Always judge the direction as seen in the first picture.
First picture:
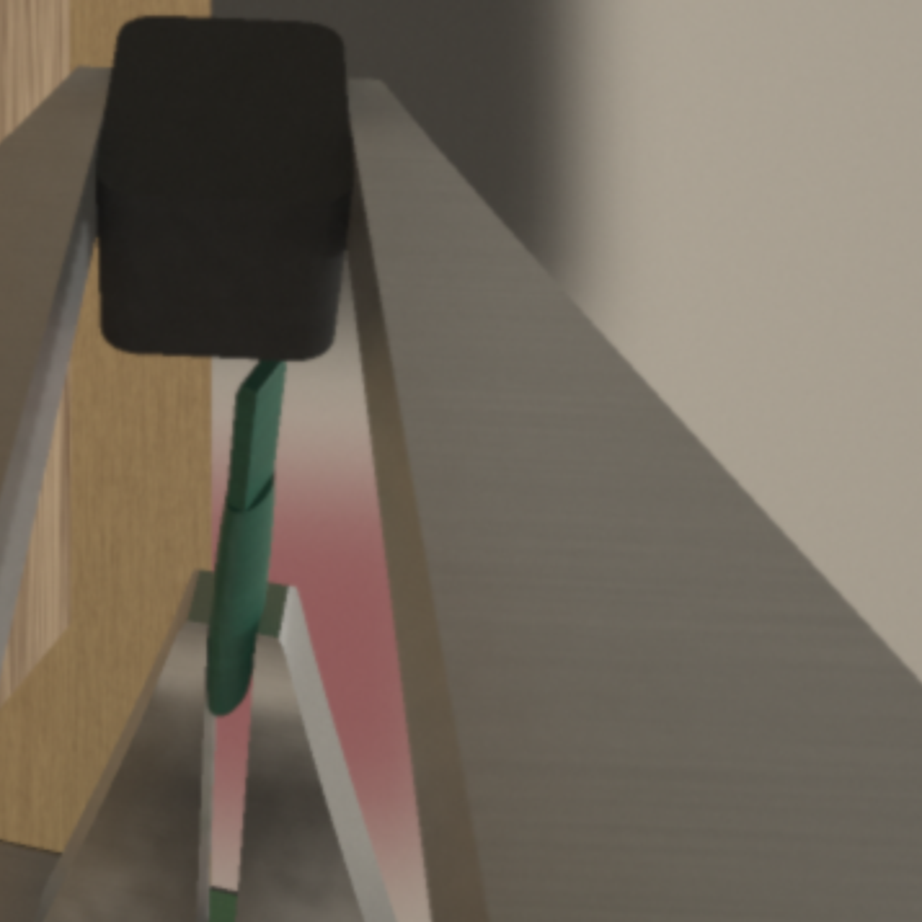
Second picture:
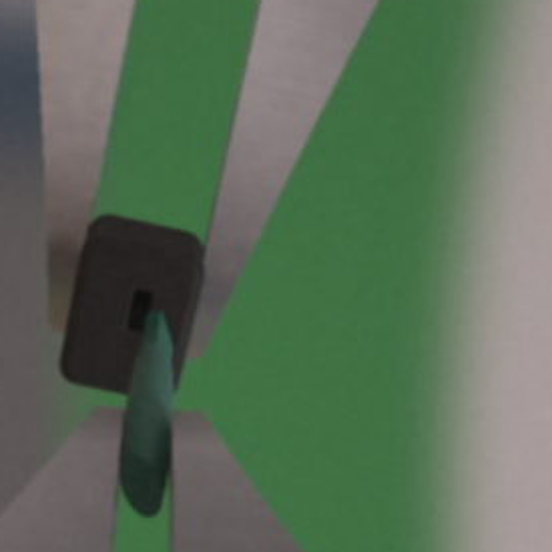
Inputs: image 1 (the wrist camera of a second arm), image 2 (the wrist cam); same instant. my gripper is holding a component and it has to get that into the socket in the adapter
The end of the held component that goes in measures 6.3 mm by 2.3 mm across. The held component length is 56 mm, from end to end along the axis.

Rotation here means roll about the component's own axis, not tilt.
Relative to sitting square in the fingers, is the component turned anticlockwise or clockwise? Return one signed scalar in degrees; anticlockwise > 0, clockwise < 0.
-19.5
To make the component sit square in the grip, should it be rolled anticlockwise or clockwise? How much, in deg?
Anticlockwise, 19.5°
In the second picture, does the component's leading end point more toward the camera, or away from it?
Away
